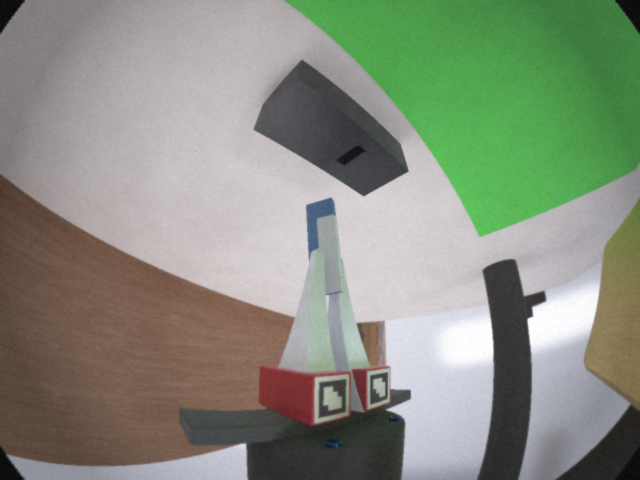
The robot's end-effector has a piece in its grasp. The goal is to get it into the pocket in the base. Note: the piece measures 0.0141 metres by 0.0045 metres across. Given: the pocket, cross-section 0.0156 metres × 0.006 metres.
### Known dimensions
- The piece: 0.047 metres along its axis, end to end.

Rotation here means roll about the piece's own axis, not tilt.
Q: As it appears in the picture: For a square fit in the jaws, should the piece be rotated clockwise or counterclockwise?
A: counterclockwise
